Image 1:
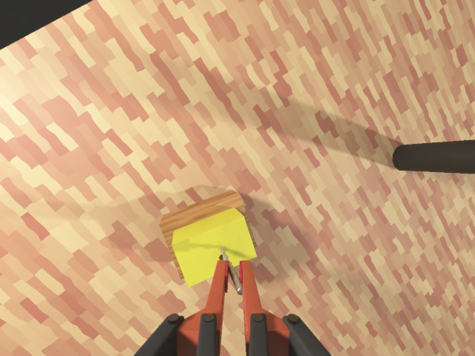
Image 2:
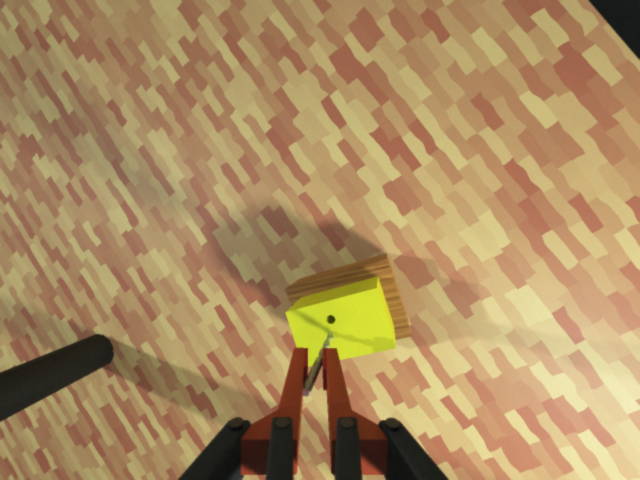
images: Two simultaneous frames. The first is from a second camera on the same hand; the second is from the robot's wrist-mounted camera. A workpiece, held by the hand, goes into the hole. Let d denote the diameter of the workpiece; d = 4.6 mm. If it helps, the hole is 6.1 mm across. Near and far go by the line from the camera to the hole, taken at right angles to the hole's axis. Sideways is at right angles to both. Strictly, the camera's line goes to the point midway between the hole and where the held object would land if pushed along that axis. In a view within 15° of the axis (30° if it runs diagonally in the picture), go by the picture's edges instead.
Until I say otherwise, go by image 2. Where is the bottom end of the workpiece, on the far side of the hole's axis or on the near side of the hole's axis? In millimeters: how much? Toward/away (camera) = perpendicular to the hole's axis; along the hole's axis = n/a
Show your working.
Image 2: leading end at [331, 334], hole at [330, 319]
Image 1: leading end at [221, 248], hole at [222, 257]
Let g be the gap along the axis, d the offset away from image 2's camera, and s the offset to the right in image 2
s ≈ 4.7 mm
In image 2 it looks 7.9 mm out along the axis: 0.39 g + 0.92 d - 0.03 s = 7.9
In image 1 it looks -7.4 mm out along the axis: 0.45 g - 0.62 d - 0.64 s = -7.4
Solving: g = 1.4 mm, d = 8.1 mm
Answer: far side, 8.1 mm
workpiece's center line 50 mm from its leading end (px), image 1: [235, 278]
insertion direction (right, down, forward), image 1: [-0.25, -0.08, 0.97]
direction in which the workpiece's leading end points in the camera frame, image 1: [-0.25, -0.08, 0.97]
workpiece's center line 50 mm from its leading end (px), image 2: [312, 375]
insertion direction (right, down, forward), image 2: [0.22, -0.07, 0.97]
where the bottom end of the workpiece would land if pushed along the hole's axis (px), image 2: [332, 333]
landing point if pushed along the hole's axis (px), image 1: [221, 247]
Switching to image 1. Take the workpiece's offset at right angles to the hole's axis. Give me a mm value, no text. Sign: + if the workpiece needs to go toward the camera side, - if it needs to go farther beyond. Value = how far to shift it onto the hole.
-9.0
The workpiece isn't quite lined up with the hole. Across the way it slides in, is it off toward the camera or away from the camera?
toward
